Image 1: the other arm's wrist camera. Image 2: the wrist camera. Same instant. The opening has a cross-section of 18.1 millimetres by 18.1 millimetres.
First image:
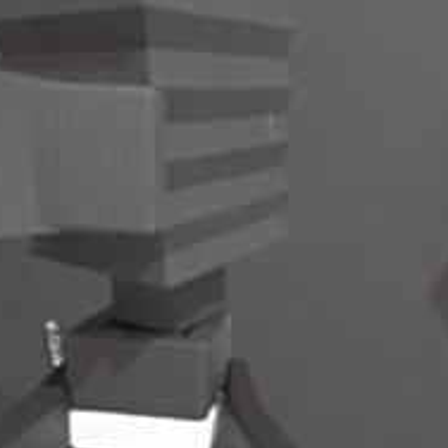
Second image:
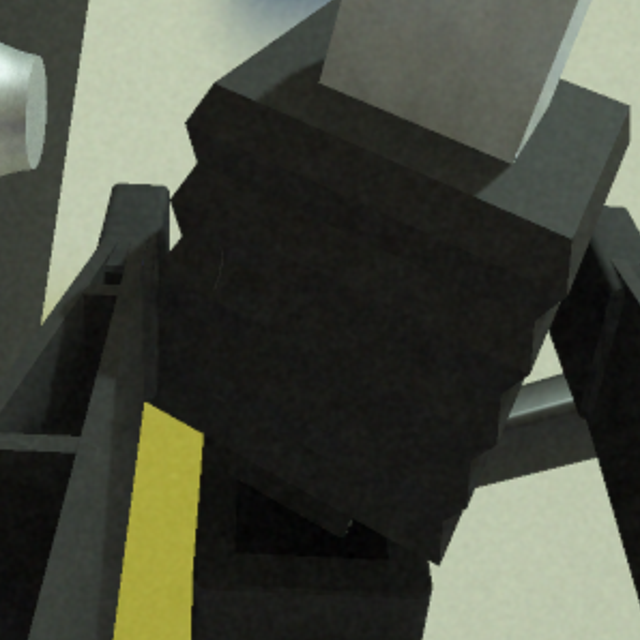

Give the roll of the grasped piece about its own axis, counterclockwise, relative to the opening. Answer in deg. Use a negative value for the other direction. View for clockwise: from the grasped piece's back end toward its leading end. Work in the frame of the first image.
-26

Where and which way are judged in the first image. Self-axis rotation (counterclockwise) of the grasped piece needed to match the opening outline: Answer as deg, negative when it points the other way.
26

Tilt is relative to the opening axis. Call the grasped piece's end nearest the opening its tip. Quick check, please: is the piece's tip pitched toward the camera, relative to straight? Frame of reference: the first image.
No

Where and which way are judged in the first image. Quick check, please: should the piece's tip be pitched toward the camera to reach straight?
Yes

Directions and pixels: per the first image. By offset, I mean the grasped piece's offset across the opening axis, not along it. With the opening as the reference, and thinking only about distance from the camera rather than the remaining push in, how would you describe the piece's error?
Closer to the camera than the target

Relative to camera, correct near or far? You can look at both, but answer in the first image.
Far

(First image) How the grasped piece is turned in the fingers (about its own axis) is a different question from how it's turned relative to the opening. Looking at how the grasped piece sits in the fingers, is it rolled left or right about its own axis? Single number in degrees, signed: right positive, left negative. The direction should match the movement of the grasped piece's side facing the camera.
-26
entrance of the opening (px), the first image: [155, 320]
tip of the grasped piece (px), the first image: [171, 314]
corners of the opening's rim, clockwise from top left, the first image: [95, 328], [128, 307], [207, 313], [188, 336]
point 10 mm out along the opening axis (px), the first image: [155, 272]
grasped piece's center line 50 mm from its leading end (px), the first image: [149, 31]
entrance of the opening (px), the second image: [309, 495]
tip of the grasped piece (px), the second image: [310, 466]
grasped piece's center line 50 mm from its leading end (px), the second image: [421, 139]
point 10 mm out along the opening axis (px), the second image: [315, 437]
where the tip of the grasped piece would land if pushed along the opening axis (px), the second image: [309, 475]
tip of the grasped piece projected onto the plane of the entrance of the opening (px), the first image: [171, 321]
